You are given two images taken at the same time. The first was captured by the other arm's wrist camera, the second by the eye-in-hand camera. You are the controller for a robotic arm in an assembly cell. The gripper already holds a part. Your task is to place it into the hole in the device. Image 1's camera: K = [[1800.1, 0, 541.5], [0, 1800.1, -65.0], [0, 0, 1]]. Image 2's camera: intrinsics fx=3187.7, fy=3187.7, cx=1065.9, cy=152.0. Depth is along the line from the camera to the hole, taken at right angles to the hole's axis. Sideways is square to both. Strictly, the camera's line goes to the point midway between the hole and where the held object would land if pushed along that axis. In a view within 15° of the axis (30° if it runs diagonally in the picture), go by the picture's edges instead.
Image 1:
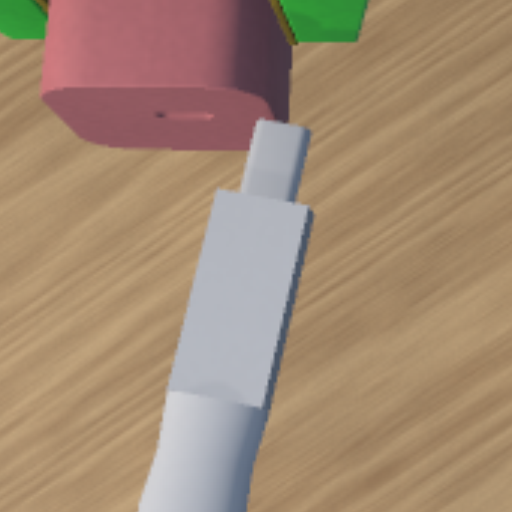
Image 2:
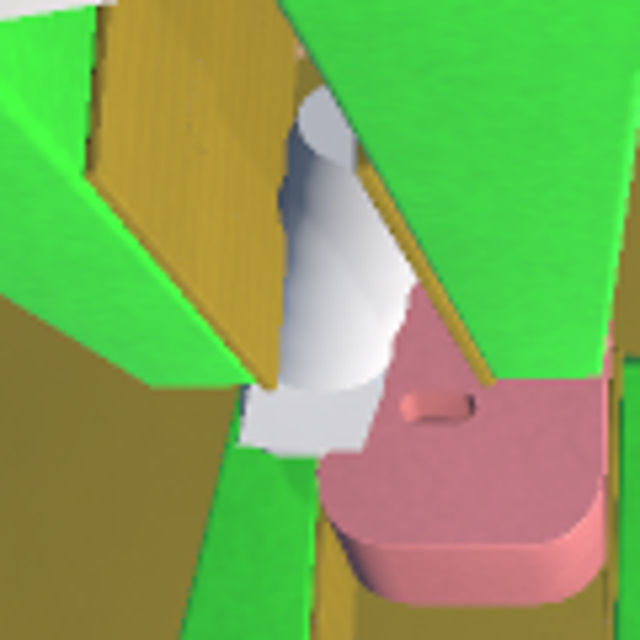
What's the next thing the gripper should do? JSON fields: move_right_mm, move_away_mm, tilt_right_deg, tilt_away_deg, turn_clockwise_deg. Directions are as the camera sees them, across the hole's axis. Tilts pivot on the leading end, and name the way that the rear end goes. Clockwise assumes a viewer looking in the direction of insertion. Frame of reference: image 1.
{"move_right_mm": -7.1, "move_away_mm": 3.6, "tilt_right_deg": 10, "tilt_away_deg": -2, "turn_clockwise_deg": 0}
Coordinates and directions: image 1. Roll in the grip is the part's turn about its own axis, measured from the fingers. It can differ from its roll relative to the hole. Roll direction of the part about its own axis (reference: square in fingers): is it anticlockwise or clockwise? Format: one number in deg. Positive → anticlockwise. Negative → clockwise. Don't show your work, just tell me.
0
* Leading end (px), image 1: [284, 125]
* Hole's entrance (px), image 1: [184, 115]
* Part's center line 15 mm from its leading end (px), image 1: [234, 336]
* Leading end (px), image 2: [295, 442]
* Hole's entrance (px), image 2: [438, 407]
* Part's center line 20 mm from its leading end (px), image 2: [321, 344]
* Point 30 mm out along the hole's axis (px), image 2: [392, 245]
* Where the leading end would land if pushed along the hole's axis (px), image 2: [297, 447]
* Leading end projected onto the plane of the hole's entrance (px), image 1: [285, 108]
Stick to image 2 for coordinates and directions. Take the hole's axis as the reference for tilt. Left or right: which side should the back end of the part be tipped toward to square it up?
Left
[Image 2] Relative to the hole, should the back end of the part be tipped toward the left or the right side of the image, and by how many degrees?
Toward the left side, 9 degrees
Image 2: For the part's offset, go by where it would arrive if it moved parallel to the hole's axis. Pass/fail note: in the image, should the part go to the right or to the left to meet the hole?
To the right
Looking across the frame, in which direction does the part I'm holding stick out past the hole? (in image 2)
To the left.
